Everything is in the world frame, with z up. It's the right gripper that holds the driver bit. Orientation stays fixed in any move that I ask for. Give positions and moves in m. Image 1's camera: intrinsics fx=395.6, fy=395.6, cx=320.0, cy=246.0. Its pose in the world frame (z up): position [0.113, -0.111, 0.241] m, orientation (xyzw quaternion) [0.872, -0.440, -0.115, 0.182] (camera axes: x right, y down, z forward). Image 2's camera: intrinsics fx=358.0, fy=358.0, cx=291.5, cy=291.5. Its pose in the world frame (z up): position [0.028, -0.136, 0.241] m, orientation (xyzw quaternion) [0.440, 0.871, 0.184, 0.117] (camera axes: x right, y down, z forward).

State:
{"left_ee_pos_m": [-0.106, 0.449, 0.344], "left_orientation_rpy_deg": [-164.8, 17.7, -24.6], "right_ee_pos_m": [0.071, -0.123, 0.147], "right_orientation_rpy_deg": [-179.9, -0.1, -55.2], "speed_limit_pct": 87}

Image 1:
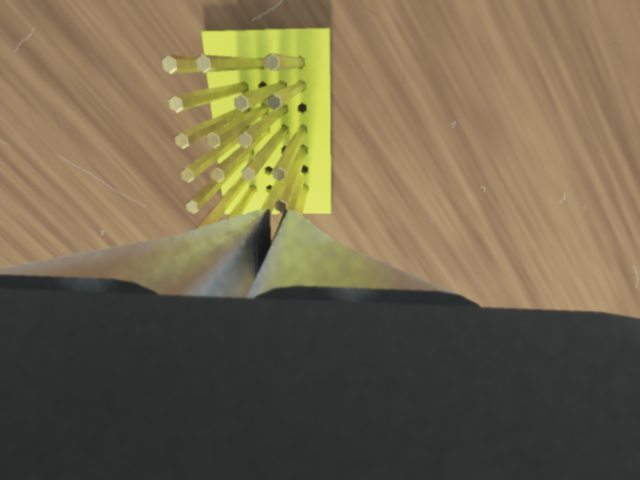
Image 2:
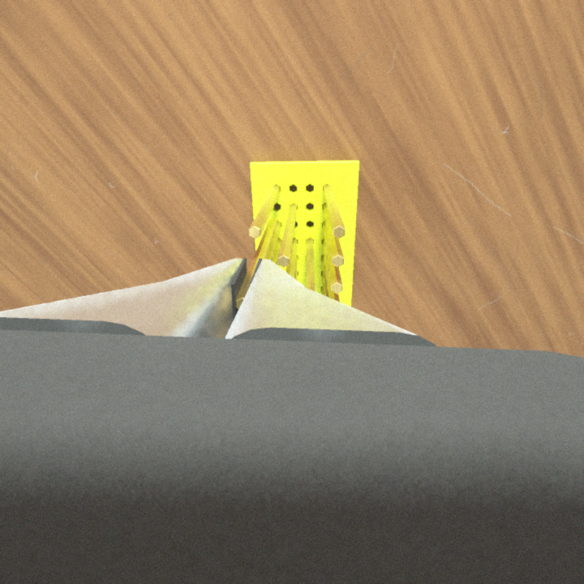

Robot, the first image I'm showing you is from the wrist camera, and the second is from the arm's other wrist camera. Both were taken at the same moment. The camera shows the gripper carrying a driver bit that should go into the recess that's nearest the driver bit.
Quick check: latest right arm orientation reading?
[-179.9, -0.1, -55.2]

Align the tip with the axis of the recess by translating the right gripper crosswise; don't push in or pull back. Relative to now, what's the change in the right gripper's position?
[-0.001, -0.001, 0.000]
